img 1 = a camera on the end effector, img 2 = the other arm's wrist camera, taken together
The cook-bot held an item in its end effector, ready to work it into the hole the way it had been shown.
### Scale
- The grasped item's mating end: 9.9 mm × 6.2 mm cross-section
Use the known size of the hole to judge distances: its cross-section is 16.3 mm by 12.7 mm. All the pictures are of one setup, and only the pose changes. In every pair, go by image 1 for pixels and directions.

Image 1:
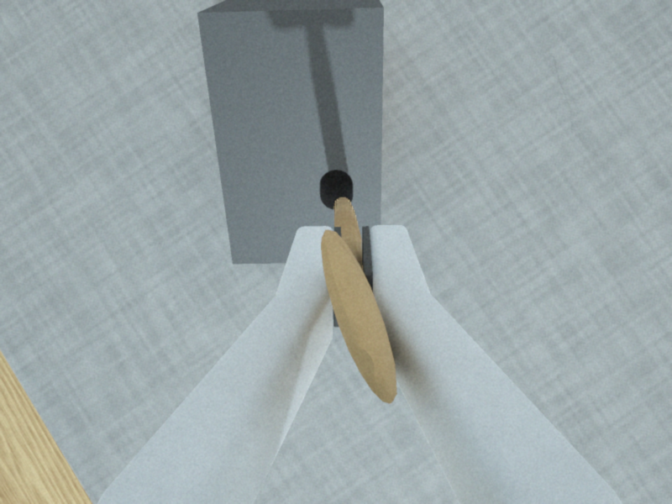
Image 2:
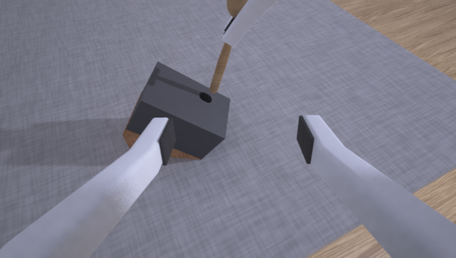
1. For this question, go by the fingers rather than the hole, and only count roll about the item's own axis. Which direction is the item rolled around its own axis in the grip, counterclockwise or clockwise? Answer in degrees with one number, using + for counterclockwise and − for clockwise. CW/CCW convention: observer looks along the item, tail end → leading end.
22

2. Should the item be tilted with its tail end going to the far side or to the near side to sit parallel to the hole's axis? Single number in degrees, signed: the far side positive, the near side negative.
16

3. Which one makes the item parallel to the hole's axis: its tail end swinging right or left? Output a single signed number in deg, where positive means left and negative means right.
1
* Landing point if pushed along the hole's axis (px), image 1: (344, 198)
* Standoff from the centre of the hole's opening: 9 mm

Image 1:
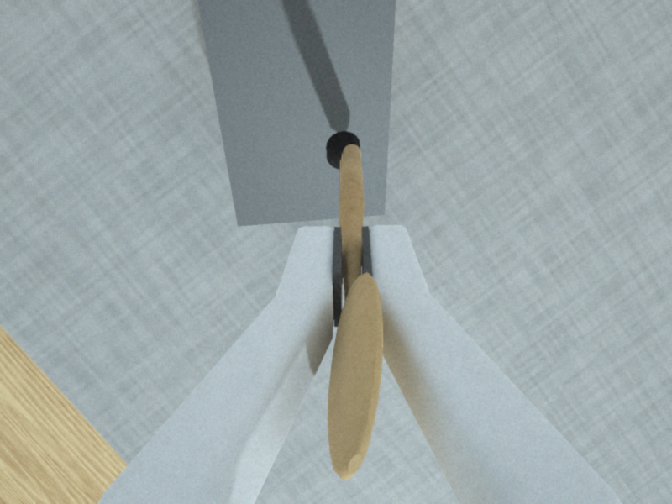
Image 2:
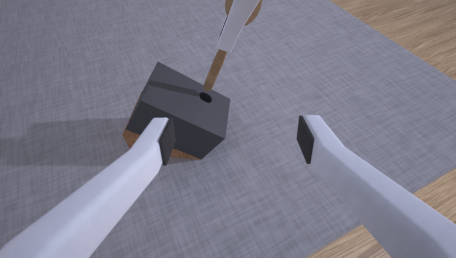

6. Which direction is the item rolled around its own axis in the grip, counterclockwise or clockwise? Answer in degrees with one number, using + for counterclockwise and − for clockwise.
-16

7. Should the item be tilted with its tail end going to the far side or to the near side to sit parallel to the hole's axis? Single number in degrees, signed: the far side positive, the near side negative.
14

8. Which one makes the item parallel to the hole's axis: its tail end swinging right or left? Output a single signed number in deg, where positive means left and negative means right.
-4
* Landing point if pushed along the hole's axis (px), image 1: (347, 140)
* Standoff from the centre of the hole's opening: 10 mm

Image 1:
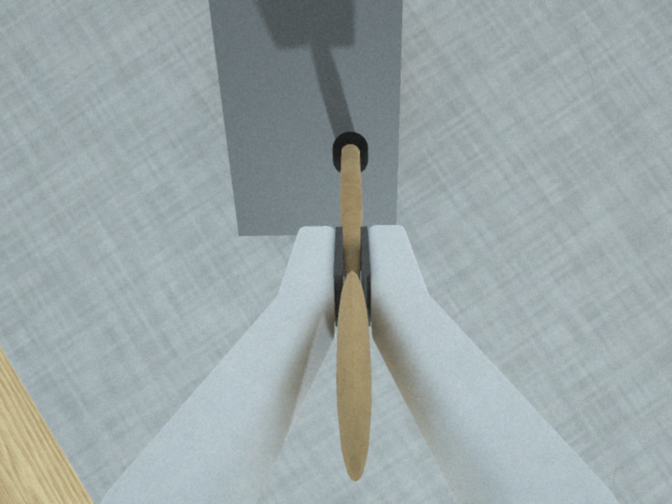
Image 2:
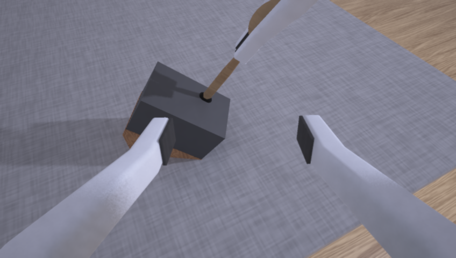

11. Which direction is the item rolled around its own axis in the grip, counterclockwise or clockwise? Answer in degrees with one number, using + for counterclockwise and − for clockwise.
0

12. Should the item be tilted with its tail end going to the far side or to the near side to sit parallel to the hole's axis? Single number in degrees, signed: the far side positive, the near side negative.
0

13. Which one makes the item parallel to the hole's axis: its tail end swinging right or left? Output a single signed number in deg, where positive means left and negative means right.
0
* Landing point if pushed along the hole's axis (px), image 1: (350, 154)
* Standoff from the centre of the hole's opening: 0 mm

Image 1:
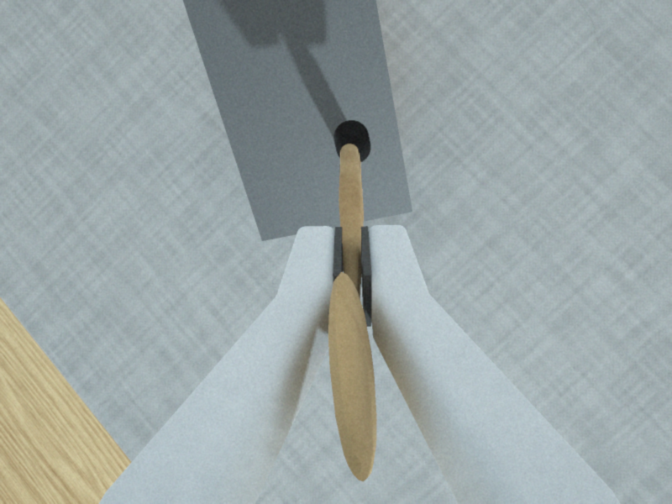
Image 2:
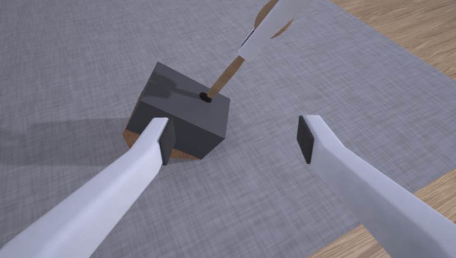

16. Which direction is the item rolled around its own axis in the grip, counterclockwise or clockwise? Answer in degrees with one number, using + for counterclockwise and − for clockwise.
11

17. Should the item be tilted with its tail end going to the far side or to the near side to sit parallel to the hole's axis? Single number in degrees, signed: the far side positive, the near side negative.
0

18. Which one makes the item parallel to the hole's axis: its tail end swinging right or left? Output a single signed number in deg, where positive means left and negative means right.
0
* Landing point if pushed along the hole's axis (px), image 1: (350, 148)
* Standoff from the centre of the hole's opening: 6 mm

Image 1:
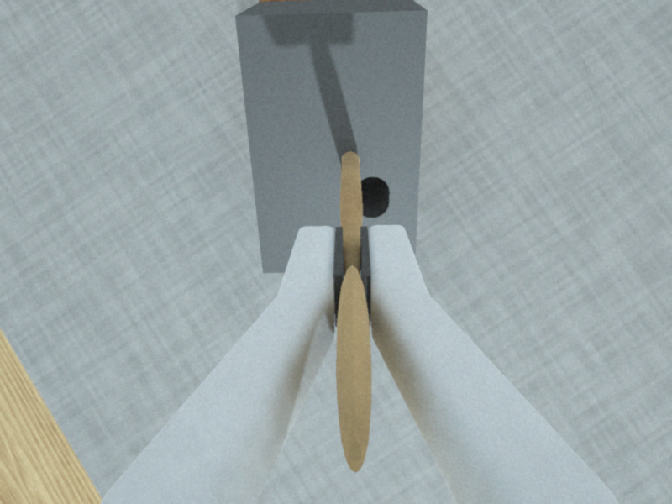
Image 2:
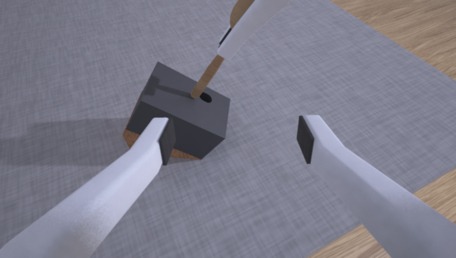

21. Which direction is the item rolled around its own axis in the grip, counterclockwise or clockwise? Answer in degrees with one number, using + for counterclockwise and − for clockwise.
0

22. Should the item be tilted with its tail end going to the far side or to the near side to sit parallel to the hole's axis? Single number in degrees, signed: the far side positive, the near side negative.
2

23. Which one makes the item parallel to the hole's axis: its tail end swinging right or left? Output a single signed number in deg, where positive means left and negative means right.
0
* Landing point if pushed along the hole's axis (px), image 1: (350, 161)
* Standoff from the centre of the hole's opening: 0 mm
